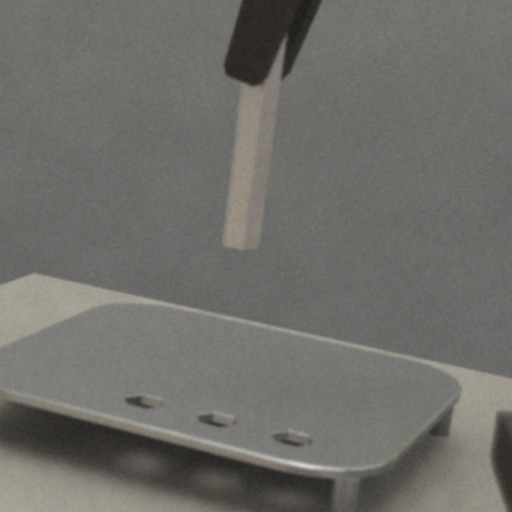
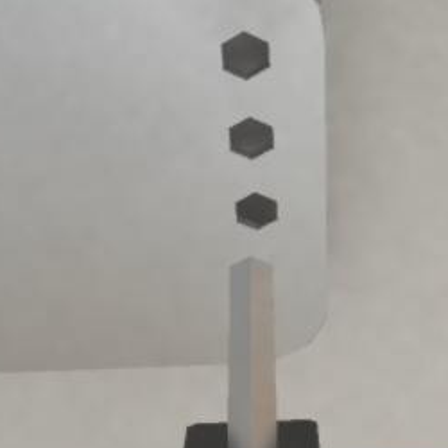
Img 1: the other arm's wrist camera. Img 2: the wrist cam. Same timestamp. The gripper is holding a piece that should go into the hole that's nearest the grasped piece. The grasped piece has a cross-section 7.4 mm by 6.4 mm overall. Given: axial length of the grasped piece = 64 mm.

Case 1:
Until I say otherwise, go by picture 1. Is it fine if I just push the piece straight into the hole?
Yes. It's lined up and straight, so push it straight in.
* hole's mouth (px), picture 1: [216, 419]
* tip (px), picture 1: [240, 245]
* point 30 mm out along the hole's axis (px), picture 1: [236, 270]
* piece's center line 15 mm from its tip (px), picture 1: [250, 165]
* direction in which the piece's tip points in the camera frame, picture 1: [-0.09, 0.94, 0.34]
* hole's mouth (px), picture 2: [251, 139]
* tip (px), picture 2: [251, 274]
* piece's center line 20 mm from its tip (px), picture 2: [252, 371]
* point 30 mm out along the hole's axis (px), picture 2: [250, 254]
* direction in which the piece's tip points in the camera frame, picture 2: [-0.03, -0.75, 0.66]
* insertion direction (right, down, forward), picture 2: [-0.02, -0.75, 0.66]
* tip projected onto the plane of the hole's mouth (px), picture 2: [252, 138]
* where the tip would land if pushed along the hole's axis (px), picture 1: [217, 419]
